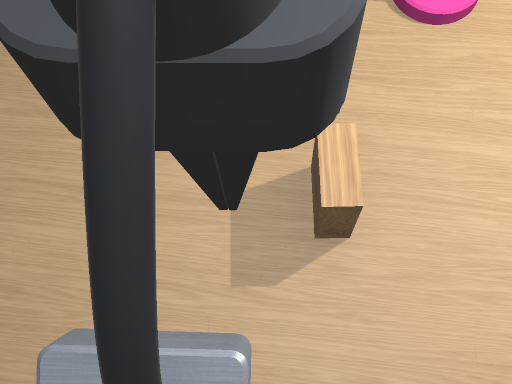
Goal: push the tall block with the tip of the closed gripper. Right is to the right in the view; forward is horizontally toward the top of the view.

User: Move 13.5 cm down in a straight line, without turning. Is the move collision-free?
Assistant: Yes.
